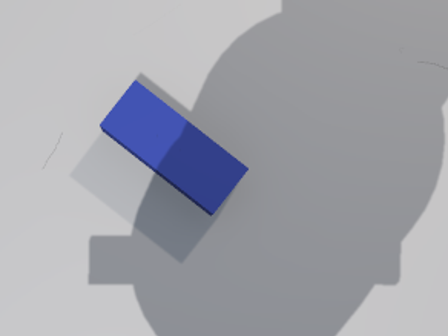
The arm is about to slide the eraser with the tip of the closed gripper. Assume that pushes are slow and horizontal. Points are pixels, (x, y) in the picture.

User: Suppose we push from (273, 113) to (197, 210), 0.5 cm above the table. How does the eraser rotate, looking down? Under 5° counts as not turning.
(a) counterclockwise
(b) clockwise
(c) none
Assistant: b
